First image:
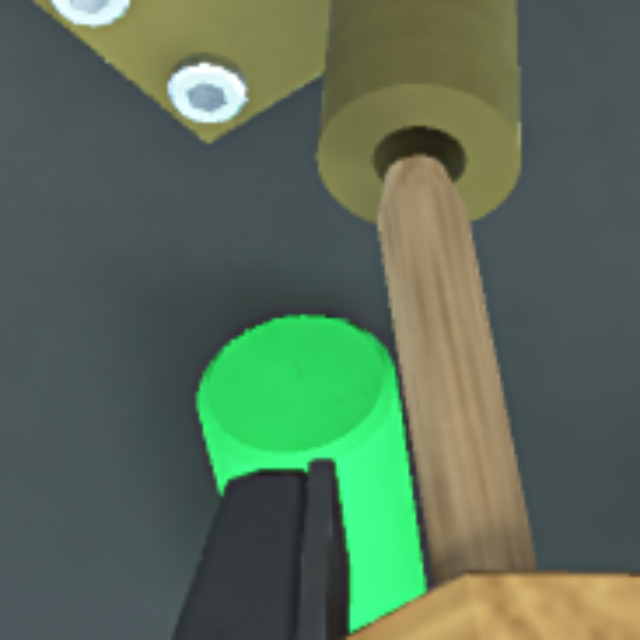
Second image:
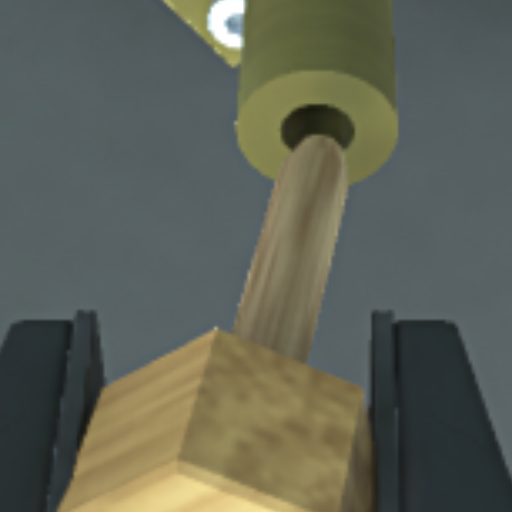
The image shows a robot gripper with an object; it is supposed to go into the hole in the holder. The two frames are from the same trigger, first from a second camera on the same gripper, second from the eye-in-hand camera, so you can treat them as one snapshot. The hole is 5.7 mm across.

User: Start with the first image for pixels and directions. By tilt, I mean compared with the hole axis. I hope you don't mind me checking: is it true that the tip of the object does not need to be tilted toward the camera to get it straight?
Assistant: Yes

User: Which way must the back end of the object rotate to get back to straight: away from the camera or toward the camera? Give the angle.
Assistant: Toward the camera, 7°

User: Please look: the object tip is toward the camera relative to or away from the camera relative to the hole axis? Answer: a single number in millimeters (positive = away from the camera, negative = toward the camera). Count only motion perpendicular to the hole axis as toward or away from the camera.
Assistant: -0.6

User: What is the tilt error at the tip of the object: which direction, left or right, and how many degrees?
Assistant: Left, 9°

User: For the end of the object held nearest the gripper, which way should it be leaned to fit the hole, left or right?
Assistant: left

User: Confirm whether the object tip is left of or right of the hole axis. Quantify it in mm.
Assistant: 0.3 mm left

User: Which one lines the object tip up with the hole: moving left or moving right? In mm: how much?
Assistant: 0.3 mm right
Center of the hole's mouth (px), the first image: x=419, y=160
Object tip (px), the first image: x=414, y=174
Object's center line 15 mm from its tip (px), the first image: x=452, y=385
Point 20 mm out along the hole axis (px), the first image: x=412, y=420
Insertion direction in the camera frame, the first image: [-0.03, -0.70, 0.71]
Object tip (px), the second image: x=320, y=154
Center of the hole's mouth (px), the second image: x=317, y=131
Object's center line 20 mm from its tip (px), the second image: x=274, y=328
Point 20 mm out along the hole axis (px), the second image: x=316, y=332
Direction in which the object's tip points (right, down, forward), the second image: [0.15, -0.54, 0.82]
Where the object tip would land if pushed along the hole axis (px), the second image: x=320, y=137
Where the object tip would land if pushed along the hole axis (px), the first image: x=415, y=153

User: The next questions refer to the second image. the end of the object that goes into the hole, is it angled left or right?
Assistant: right

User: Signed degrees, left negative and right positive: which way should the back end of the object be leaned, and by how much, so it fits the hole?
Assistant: +9°
